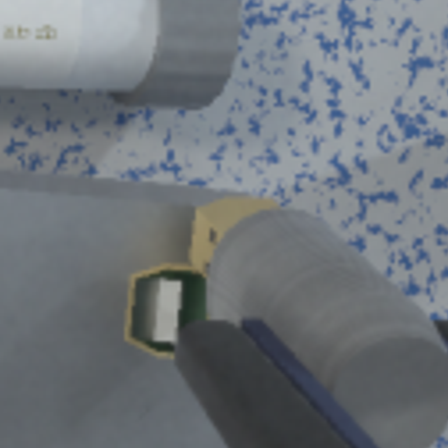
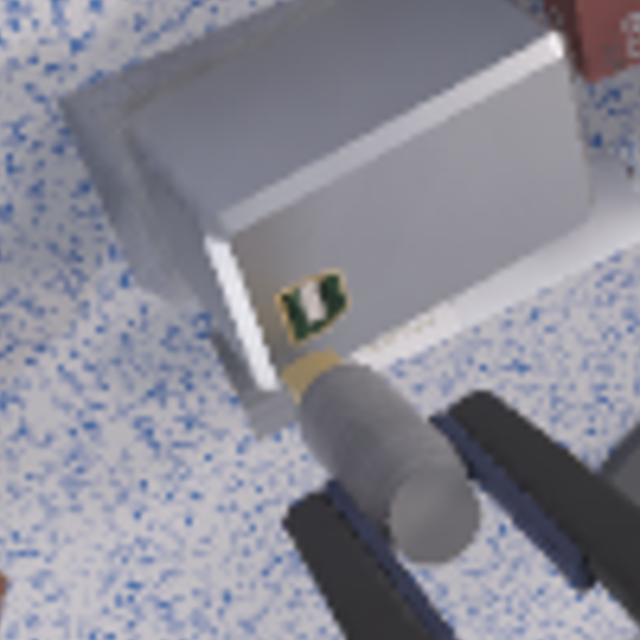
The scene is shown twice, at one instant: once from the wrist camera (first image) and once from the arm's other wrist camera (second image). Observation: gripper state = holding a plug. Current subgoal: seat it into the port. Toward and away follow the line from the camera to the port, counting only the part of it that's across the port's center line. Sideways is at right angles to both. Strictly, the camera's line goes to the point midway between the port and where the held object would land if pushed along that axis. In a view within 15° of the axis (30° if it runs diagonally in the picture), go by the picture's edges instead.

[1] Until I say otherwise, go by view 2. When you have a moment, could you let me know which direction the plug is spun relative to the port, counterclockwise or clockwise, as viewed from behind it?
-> Counterclockwise

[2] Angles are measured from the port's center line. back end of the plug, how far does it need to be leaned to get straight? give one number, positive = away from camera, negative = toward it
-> +21°

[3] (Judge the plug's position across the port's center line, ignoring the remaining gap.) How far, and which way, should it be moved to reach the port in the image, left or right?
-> 6 mm right

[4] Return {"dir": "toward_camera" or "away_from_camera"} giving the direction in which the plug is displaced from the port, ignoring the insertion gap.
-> {"dir": "away_from_camera"}

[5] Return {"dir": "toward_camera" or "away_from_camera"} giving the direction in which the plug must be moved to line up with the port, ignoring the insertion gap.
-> {"dir": "toward_camera"}

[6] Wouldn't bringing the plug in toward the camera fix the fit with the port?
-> Yes
